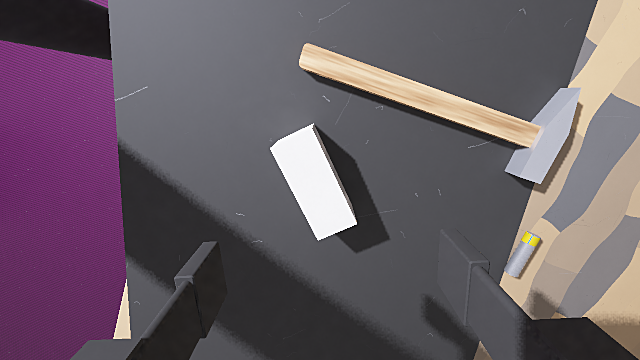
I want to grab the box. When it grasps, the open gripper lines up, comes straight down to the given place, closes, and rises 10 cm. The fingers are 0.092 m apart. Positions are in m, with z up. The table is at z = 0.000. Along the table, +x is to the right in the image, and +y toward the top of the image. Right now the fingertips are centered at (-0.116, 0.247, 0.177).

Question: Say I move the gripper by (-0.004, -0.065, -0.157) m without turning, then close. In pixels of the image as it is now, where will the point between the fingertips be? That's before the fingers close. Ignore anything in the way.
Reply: (320, 233)

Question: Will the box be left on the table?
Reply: Yes.
